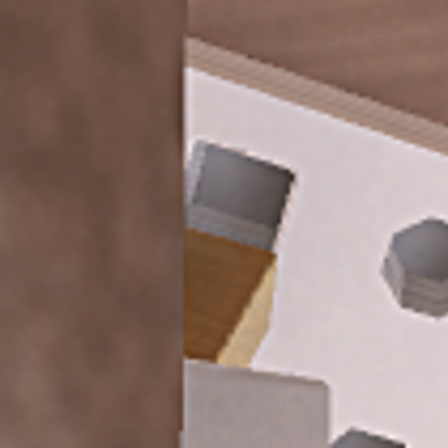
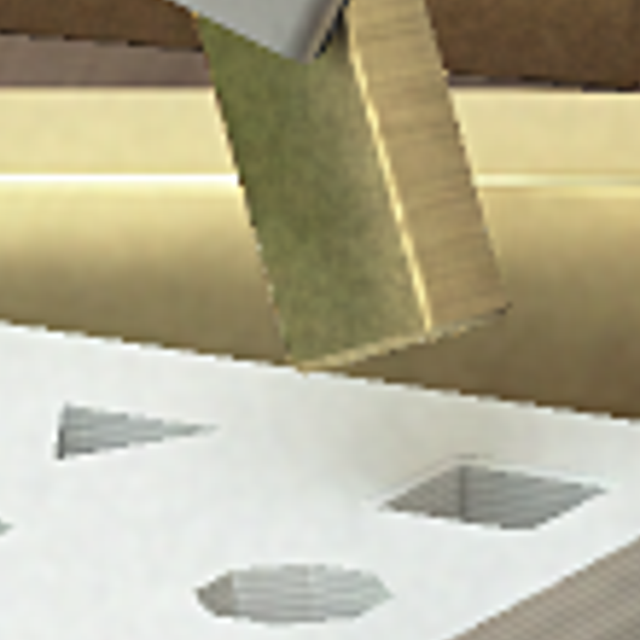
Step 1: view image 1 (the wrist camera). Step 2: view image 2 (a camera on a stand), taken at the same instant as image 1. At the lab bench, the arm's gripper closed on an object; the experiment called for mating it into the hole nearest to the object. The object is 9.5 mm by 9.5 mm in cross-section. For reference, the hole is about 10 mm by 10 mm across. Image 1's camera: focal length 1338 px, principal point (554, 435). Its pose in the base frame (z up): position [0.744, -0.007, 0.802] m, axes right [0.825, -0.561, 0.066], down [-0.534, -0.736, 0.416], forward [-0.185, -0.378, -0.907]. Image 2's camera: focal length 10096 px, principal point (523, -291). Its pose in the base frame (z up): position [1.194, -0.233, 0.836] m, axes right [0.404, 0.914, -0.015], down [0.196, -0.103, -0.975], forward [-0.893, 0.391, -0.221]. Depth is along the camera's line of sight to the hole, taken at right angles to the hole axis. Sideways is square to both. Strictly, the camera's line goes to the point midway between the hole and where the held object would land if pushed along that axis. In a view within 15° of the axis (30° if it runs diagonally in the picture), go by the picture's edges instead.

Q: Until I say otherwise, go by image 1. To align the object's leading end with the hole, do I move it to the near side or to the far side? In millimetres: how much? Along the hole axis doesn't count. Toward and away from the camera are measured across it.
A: 3.9 mm to the near side

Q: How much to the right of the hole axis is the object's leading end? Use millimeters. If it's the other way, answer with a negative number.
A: 2.8

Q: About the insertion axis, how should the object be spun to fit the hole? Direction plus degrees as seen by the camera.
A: CW 5.7°

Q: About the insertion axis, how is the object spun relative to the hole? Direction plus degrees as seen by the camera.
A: CCW 5.7°

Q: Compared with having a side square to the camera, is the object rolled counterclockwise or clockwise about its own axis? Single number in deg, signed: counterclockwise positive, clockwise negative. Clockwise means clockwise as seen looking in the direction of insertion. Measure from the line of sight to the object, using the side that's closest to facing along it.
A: 19.3

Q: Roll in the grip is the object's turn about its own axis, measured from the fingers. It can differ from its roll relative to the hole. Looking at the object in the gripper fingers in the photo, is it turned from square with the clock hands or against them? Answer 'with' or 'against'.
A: with

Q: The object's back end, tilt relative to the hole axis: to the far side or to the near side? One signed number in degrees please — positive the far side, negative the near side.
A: 21.9

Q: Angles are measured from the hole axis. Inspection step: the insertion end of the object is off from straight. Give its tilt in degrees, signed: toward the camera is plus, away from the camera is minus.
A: 21.9°
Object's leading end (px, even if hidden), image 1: (226, 274)
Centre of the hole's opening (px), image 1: (231, 203)
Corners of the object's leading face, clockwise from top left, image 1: (185, 227), (273, 252), (265, 320), (181, 296)
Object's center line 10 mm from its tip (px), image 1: (187, 339)
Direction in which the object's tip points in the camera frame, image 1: [0.16, -0.66, 0.73]
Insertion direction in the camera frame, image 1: [-0.07, -0.42, 0.91]
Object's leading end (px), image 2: (402, 347)
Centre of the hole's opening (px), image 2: (491, 491)
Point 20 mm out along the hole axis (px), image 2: (485, 140)
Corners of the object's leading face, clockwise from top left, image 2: (303, 374), (433, 338), (501, 320), (372, 356)
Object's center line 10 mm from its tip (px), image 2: (354, 171)
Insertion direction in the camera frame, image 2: [0.02, 0.98, 0.22]
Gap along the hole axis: 8.2 mm
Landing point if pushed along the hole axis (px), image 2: (405, 489)
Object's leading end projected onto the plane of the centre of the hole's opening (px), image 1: (239, 250)
